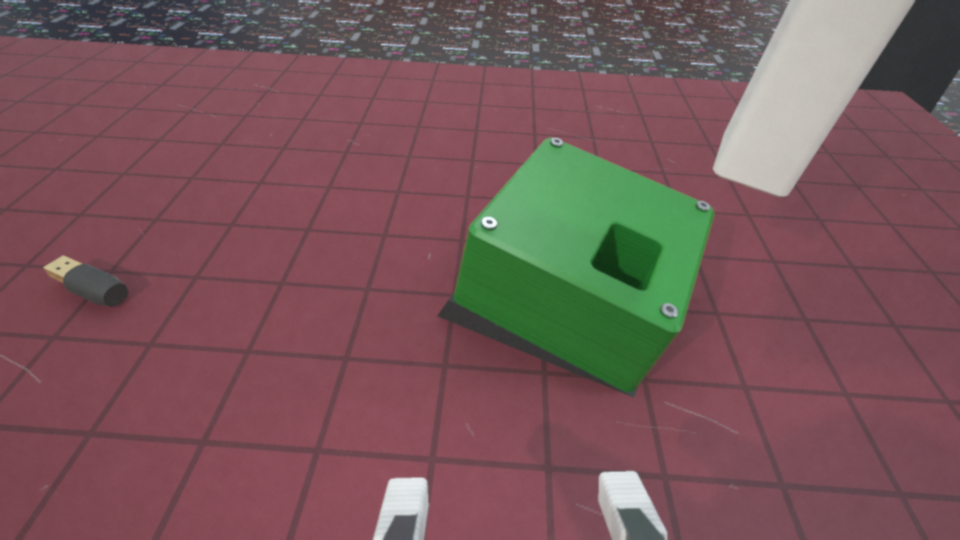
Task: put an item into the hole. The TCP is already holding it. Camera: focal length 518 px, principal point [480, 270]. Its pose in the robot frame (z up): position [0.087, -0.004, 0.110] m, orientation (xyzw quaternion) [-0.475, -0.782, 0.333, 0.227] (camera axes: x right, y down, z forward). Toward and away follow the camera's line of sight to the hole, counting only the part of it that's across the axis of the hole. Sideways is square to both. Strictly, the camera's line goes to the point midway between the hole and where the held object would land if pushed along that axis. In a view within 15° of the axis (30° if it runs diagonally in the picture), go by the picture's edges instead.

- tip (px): [753, 163]
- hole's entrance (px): [628, 253]
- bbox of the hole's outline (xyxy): [589, 219, 664, 292]
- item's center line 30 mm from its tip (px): [818, 47]
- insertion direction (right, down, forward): [-0.18, 0.68, 0.71]
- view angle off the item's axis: 64.6°
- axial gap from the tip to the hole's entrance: 44.5 mm
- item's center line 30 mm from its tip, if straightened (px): [829, 50]
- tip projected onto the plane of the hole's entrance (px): [676, 277]

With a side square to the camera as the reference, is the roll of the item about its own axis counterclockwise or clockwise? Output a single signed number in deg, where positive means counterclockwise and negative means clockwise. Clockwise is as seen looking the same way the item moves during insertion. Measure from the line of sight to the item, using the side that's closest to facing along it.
7.4

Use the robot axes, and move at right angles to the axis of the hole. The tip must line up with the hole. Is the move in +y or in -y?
-y

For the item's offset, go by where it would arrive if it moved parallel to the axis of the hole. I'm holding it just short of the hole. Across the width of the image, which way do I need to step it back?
To the left.

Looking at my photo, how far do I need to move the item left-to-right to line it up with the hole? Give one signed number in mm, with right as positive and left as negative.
-16.6 mm

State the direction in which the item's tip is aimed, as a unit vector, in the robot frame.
[0.00, -0.08, -1.00]

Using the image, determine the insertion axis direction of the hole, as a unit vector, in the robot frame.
[0.00, -0.16, -0.99]

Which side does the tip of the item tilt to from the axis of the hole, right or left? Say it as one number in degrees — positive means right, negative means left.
4.2

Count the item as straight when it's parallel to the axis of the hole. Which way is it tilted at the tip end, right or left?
right
